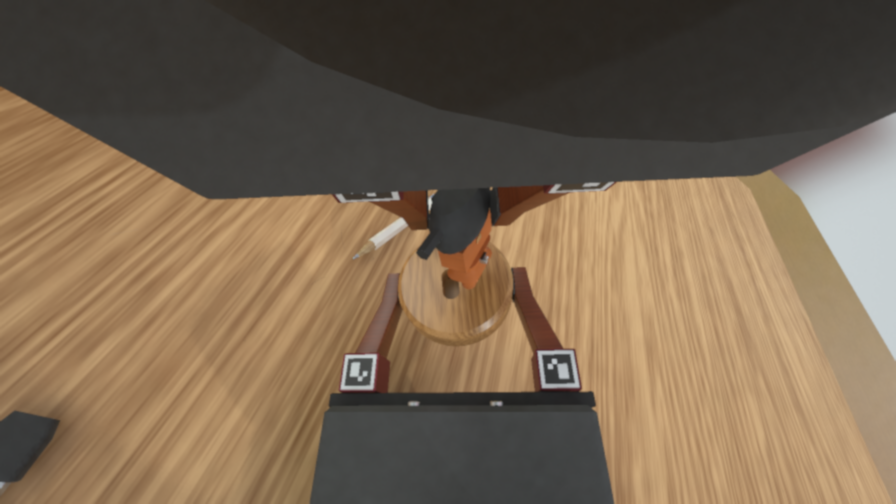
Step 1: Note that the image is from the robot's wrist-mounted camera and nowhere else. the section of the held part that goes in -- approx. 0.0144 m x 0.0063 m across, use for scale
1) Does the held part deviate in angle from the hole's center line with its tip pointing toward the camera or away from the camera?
Toward

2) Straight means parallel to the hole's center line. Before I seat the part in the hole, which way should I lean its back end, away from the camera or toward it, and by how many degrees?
Toward the camera, by 14 degrees.

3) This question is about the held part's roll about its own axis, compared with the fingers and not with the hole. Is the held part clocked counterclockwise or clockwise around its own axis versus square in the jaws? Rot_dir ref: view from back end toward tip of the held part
Clockwise

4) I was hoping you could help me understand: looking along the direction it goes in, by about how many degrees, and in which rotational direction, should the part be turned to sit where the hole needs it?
30° counterclockwise

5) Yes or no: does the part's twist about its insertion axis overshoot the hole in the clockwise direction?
Yes

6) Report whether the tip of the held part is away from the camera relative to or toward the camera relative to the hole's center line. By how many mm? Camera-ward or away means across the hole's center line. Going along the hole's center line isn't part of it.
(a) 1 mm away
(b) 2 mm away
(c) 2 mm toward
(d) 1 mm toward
c

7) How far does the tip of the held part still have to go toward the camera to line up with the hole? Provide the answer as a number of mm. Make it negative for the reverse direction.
-2
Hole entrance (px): (450, 283)
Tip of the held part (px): (472, 278)
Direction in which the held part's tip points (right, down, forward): [0.16, 0.68, 0.71]
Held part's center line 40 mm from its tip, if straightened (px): (466, 232)
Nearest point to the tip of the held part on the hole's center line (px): (449, 278)
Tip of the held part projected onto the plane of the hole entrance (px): (473, 282)
